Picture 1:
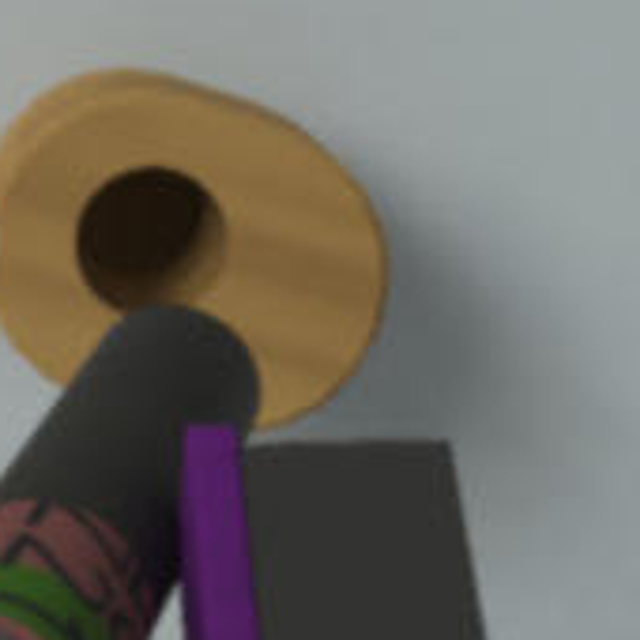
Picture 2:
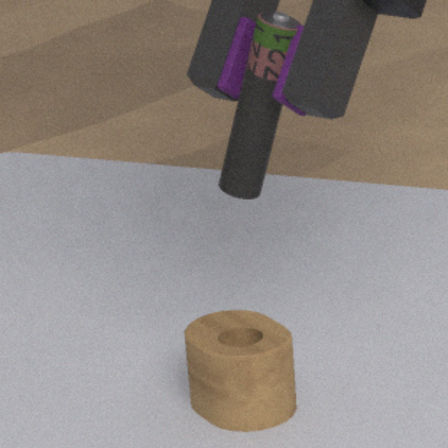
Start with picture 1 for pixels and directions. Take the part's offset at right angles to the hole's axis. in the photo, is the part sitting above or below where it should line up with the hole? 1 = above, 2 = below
2
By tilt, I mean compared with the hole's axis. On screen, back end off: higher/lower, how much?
Lower, 7.0°
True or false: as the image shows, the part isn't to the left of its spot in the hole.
False
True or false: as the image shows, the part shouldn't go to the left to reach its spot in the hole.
True
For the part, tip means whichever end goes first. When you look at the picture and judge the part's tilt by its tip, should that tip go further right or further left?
The tip should go further left.
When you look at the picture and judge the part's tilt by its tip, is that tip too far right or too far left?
The tip is too far right.
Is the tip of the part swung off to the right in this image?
Yes.
